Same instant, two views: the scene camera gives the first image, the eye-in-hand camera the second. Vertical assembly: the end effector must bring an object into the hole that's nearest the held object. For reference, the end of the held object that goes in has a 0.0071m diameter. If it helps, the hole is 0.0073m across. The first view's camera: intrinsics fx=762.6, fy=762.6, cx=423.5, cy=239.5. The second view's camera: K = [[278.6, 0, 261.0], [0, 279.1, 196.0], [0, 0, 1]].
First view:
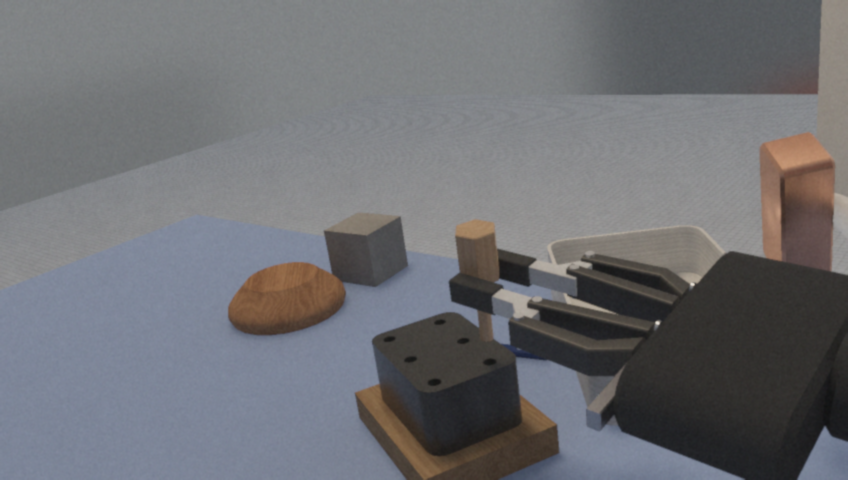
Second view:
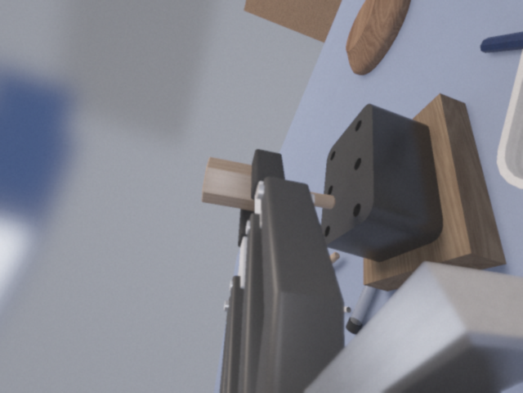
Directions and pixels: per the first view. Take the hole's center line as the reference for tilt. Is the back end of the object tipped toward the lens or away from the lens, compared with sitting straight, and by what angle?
Toward the lens, 6.7°
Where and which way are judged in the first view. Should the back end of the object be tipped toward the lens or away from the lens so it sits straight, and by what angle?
Away from the lens, 6.7°
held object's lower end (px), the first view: (487,339)
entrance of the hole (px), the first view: (489,361)
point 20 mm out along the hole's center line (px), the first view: (485,328)
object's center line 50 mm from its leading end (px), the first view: (477,256)
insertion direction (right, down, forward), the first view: [0.13, 0.93, 0.34]
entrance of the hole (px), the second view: (356,210)
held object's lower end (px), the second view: (333,202)
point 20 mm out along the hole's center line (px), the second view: (321,199)
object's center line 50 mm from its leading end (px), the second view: (237,185)
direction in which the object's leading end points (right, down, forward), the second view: [0.97, 0.17, 0.15]
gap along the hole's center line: 13 mm
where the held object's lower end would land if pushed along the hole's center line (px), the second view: (356,210)
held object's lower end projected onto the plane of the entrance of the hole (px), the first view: (489,361)
